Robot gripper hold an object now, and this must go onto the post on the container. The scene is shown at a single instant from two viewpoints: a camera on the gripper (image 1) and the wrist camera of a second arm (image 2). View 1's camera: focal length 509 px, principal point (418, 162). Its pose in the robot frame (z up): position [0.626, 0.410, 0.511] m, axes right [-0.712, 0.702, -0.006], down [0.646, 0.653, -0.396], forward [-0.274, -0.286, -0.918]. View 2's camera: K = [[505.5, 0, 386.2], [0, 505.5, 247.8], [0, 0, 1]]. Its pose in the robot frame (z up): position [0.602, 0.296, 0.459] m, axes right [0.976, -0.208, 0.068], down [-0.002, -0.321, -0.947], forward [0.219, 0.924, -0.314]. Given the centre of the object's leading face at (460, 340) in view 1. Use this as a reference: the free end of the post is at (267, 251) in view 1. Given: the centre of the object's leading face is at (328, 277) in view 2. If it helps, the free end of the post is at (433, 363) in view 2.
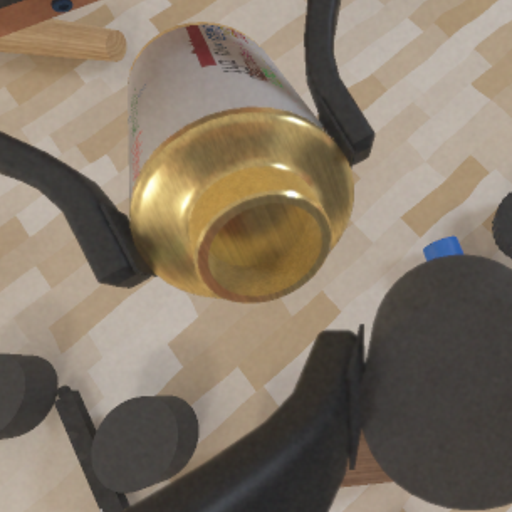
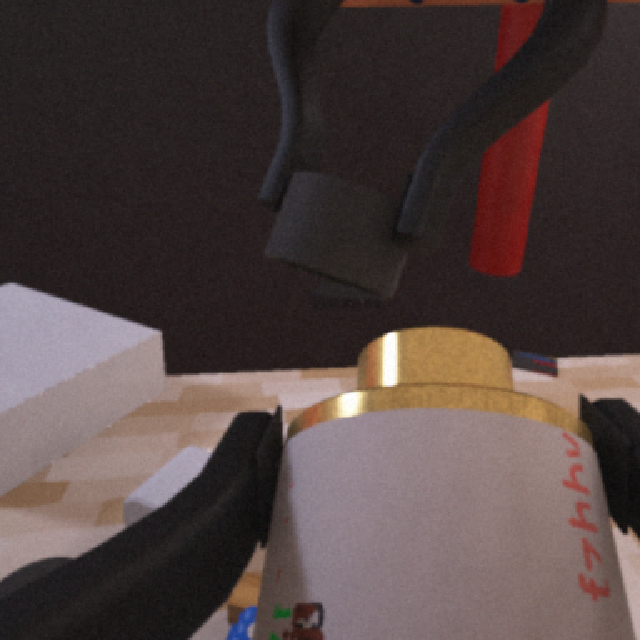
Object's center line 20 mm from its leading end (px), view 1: (472, 404)
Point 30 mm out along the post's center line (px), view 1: (310, 364)
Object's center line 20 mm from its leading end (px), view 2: (355, 201)
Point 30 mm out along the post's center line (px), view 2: (431, 237)
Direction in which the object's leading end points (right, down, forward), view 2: [-0.32, 0.94, -0.14]
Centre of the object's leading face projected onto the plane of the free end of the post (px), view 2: (312, 395)
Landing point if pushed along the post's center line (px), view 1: (393, 247)

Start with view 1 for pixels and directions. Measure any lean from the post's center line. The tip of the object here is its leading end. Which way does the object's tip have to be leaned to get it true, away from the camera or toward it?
Toward

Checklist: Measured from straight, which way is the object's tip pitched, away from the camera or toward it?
The tip is pitched 31° away from the camera.

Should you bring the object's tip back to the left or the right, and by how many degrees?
The left, 16°

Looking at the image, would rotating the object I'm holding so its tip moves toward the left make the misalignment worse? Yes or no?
No

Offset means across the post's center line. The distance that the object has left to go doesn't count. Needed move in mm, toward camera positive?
16.7 mm

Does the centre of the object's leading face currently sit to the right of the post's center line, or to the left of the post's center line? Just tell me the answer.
Right

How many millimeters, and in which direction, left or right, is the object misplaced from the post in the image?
23.2 mm, right

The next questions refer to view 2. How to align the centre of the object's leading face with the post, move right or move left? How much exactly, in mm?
Right, 22.8 mm

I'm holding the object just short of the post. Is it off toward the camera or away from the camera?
It's off away from the camera.
